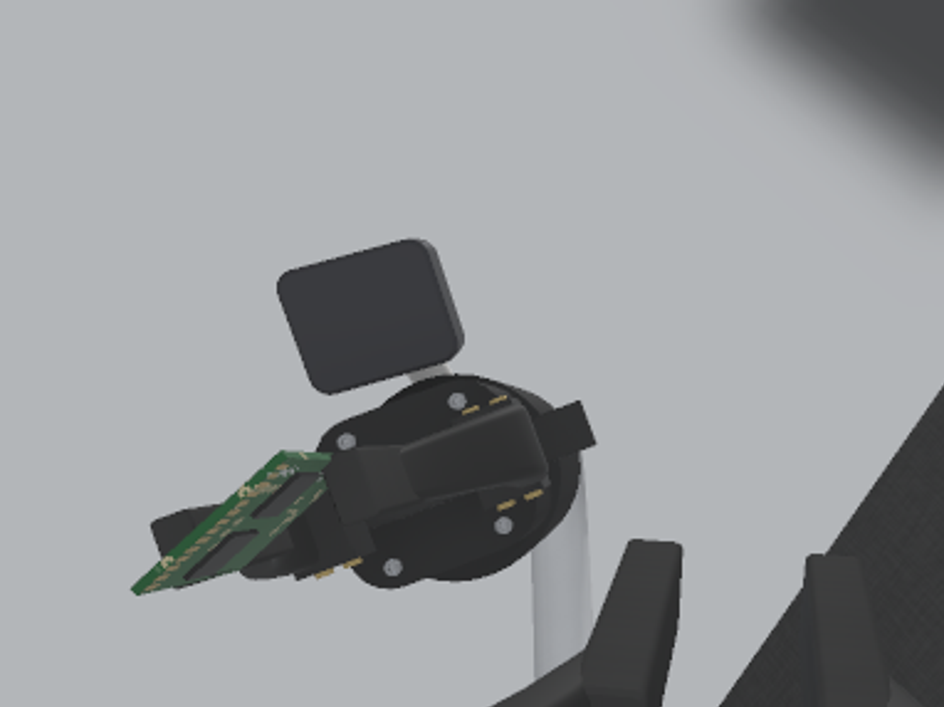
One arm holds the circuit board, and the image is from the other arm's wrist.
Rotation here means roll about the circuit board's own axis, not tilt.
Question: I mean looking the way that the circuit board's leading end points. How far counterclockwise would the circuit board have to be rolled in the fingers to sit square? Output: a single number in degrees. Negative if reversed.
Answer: 24

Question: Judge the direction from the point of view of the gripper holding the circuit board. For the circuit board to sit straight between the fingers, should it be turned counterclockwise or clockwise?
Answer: Counterclockwise

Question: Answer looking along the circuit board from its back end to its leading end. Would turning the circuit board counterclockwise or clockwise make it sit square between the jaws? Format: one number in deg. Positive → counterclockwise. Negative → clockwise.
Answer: 24

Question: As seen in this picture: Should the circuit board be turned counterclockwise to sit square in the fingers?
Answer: No
